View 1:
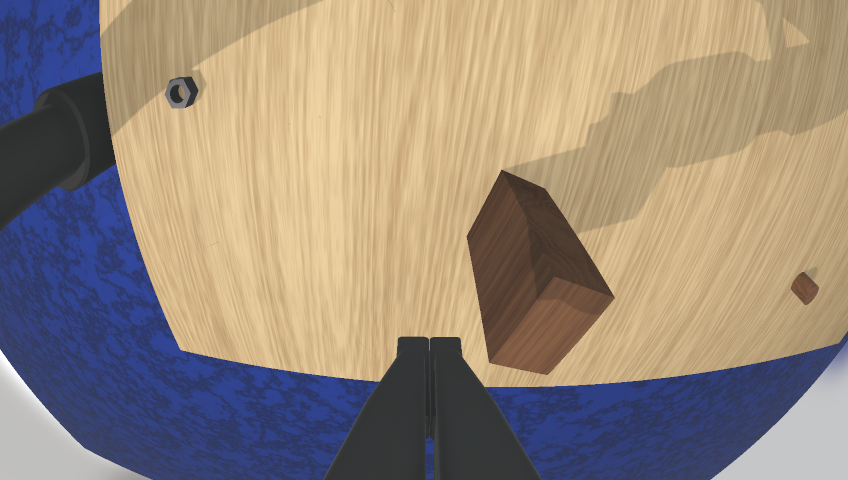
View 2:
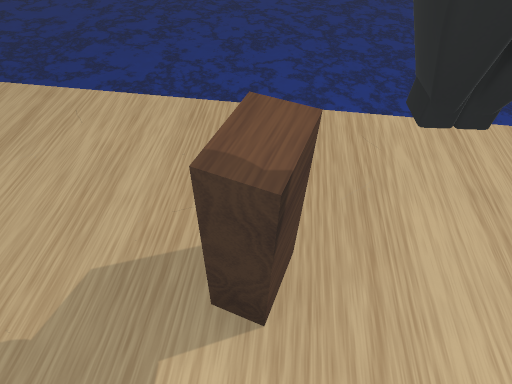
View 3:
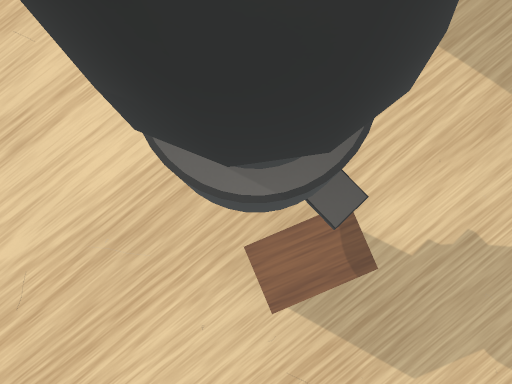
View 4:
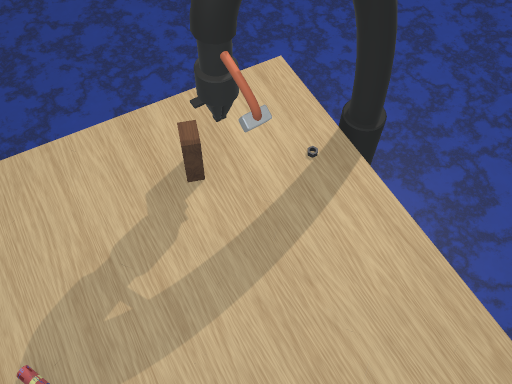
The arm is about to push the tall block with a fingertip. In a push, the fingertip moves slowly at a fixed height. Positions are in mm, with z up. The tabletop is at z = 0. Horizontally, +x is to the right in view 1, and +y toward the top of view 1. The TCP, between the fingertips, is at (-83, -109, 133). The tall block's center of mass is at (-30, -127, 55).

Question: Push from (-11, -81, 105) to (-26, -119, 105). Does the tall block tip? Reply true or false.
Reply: true
